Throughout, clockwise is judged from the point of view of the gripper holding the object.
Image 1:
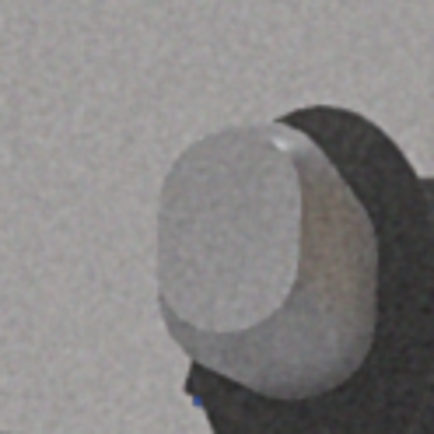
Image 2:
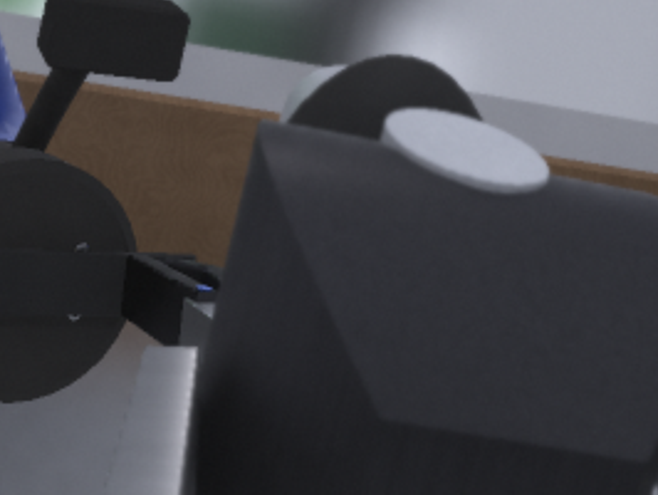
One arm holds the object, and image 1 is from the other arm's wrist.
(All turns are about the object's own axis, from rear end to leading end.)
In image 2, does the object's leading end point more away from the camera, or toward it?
Away
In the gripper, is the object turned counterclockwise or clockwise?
Clockwise
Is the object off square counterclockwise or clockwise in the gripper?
Clockwise
